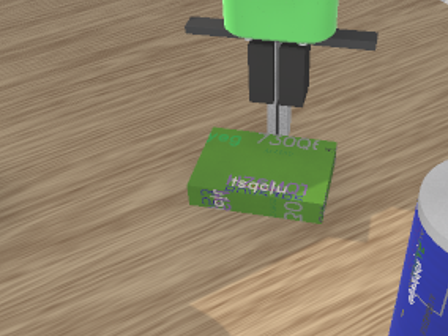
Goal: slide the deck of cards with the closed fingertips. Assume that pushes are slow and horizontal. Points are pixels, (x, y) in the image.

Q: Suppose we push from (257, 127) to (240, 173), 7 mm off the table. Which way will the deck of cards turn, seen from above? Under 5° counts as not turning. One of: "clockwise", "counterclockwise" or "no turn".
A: counterclockwise
